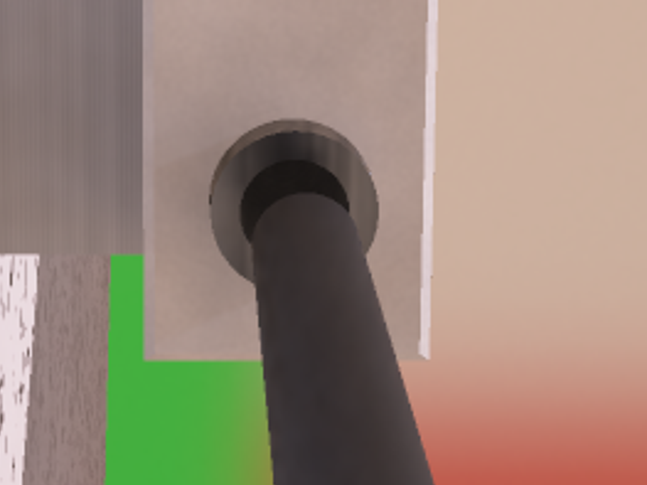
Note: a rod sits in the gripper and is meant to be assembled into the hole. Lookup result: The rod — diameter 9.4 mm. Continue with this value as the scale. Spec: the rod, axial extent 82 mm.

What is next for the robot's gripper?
It's lined up and straight, so push it straight in.
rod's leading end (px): (305, 245)
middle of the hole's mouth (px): (294, 213)
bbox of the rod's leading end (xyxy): [251, 193, 359, 297]
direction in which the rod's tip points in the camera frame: [0.01, -0.16, 0.99]
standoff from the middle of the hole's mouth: 9.6 mm
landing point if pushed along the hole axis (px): (298, 213)
